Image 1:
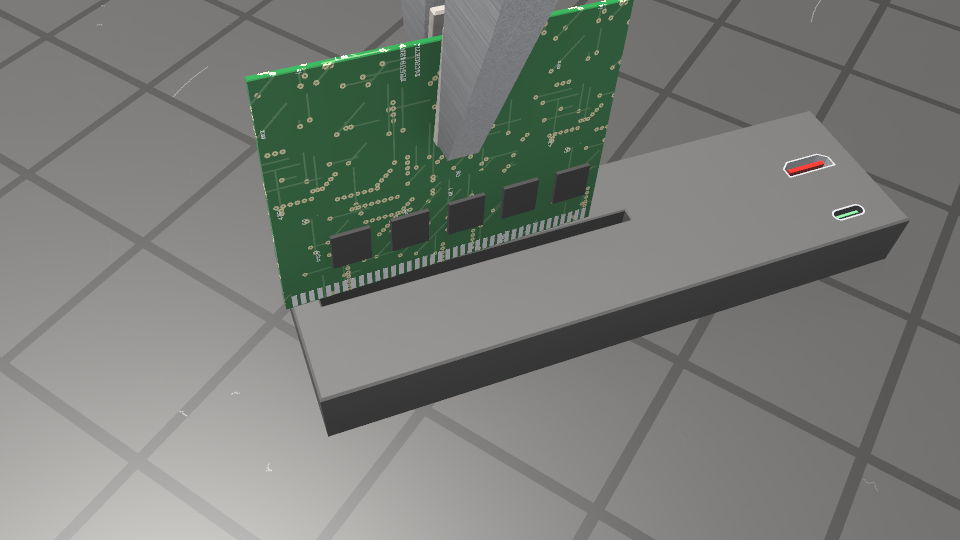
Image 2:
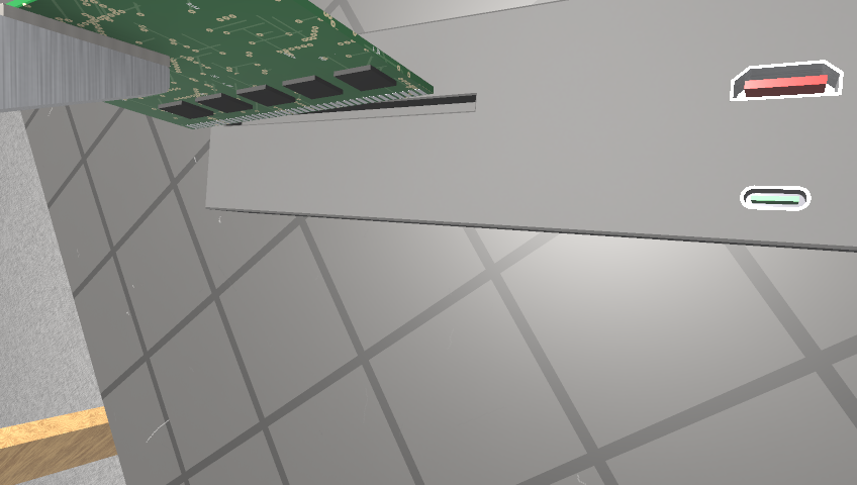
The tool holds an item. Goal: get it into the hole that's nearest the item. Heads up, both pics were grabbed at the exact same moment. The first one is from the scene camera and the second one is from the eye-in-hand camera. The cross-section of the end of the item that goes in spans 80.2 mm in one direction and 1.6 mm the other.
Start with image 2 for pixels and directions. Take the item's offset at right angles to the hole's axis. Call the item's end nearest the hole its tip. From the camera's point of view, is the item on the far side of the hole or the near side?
The far side

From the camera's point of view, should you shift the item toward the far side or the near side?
The near side

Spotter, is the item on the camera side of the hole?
No

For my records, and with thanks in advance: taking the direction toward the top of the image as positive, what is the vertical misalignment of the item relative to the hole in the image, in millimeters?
-2.2 mm

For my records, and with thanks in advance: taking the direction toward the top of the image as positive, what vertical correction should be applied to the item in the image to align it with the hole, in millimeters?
+2.2 mm

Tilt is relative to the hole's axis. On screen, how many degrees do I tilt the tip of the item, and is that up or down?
4°, up

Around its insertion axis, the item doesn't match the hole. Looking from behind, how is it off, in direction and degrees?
Counter-clockwise by 4°

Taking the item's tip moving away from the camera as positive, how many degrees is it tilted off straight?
2°

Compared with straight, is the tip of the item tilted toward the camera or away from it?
The tip is tilted 2° away from the camera.
